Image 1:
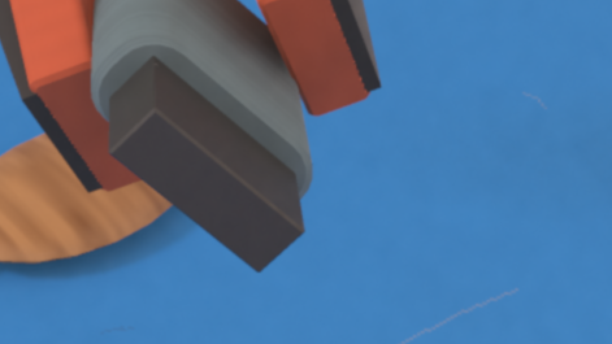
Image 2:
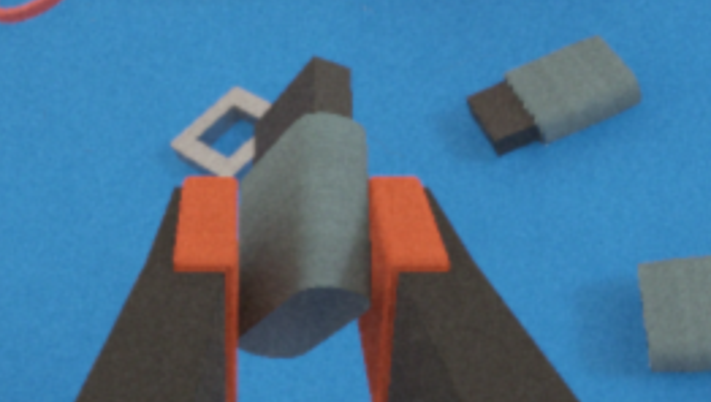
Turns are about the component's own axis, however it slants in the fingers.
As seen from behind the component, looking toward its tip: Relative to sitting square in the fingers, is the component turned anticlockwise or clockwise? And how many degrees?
26° clockwise
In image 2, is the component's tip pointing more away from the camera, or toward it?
Away
